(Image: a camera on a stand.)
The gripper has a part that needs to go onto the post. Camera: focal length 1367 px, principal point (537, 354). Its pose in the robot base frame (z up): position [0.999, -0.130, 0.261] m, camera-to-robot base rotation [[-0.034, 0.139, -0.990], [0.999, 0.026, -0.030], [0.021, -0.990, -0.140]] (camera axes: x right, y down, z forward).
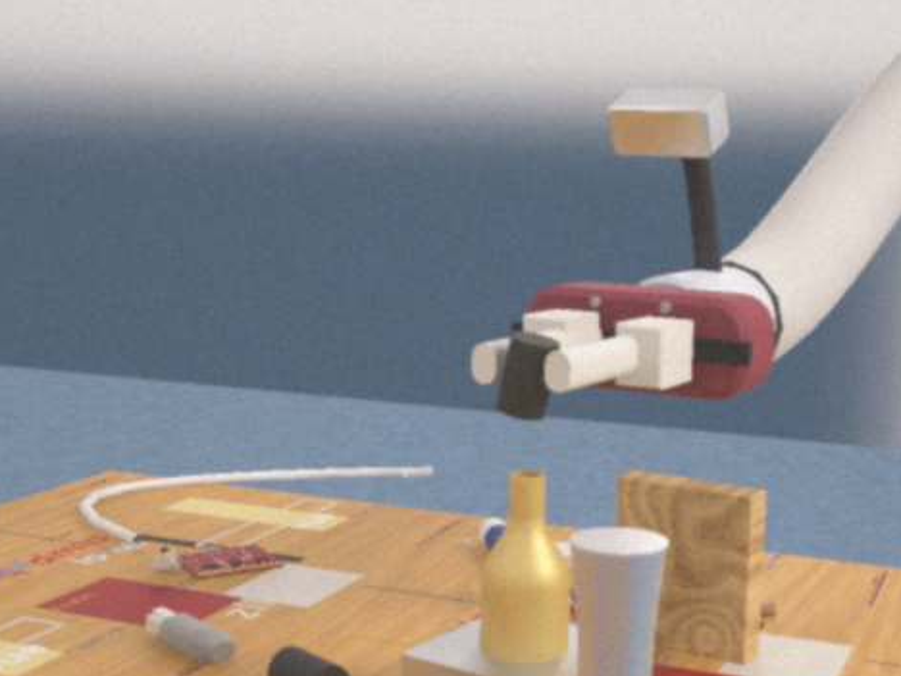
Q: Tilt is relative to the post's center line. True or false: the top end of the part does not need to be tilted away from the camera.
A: False
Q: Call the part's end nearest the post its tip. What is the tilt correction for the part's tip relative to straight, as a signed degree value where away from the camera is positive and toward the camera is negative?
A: -6°
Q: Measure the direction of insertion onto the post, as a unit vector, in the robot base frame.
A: [0.00, 0.00, -1.00]
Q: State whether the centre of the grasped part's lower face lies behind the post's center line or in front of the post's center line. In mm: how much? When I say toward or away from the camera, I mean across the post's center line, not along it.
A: Hard to tell from this view: somewhere between 0.0 mm and 15.0 mm behind. I'd look again from closer, or from another side.
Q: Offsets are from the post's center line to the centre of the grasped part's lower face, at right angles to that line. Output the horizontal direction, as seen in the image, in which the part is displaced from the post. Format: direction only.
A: left
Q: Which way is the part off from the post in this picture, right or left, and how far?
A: Left, 3.5 mm
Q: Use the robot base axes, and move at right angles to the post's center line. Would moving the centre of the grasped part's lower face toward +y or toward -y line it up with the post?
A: +y
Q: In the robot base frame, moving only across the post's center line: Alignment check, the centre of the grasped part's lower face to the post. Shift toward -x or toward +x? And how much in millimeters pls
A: Hard to tell from this view: probably between 4.0 mm +x and 18.0 mm +x. A closer look or another angle would help.
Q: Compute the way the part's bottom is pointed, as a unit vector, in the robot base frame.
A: [-0.10, -0.19, -0.98]
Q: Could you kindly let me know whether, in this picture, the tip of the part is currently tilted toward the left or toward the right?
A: The tip is tilted toward the left.
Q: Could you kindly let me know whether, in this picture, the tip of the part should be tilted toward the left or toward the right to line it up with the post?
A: The tip should be tilted toward the right.
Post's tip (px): (527, 474)
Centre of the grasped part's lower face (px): (519, 411)
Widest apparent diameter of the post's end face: 36 px
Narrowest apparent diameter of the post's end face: 8 px
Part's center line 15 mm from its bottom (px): (527, 375)
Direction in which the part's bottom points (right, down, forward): [-0.21, 0.95, 0.24]
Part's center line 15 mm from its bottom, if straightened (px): (520, 374)
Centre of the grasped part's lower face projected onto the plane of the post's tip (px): (518, 470)
